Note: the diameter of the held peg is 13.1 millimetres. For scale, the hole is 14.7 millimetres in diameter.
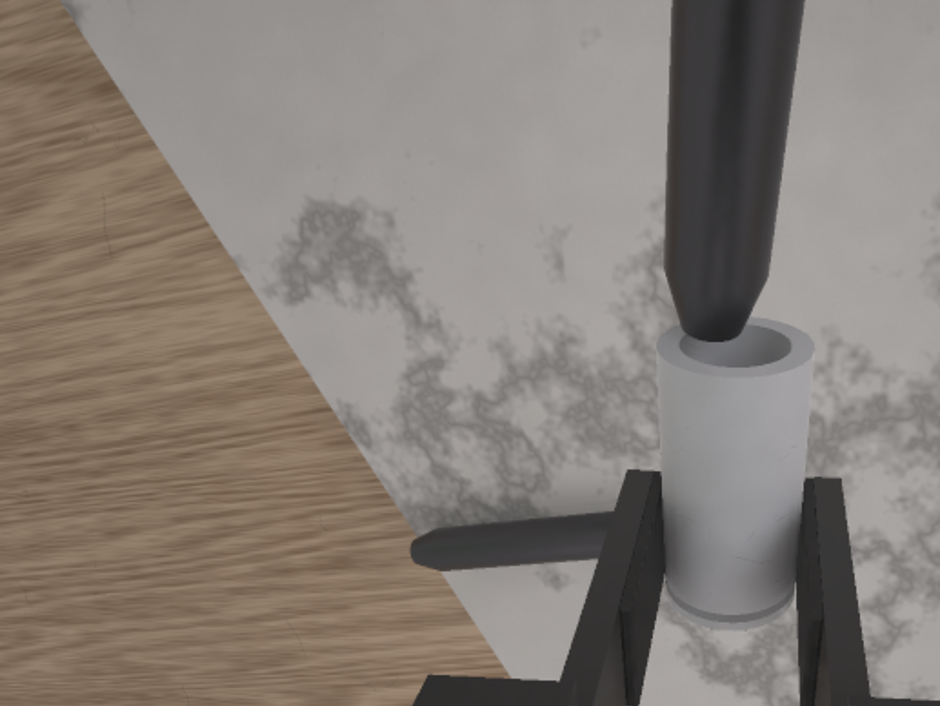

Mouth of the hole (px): (735,344)
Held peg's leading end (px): (711,325)
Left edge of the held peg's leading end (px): (680,323)
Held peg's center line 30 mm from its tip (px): (732,67)
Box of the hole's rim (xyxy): [679, 323, 791, 367]
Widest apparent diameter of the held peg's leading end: 63 px
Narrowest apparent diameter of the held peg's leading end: 33 px
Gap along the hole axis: 1.6 mm
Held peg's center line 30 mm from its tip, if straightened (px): (712,57)
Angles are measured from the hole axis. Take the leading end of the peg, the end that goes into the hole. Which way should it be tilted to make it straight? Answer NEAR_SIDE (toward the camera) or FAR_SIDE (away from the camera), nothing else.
NEAR_SIDE
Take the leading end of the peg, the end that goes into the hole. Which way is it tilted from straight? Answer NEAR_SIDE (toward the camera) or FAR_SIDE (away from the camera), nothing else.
FAR_SIDE
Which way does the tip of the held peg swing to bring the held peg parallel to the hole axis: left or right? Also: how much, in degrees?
Right, 4°
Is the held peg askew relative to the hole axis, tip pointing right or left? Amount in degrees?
Left, 4°
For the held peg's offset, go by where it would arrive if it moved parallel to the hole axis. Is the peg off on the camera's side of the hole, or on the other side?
the other side
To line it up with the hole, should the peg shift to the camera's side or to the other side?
the camera's side
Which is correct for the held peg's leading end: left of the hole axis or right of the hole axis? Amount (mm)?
Left, 3.1 mm
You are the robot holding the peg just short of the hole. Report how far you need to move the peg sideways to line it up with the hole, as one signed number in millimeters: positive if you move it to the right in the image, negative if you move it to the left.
+3.1 mm
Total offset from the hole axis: 4.0 mm
